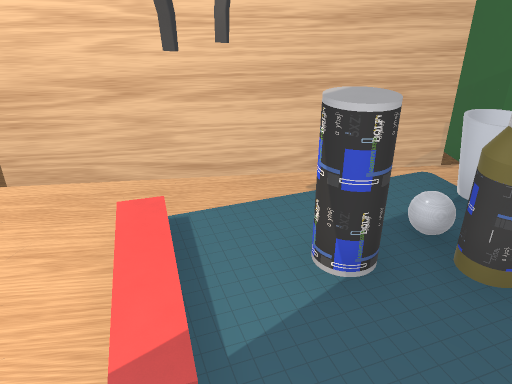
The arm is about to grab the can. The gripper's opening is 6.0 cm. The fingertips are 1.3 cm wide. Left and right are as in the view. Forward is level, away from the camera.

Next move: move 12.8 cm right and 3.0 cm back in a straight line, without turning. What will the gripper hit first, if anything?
Nothing
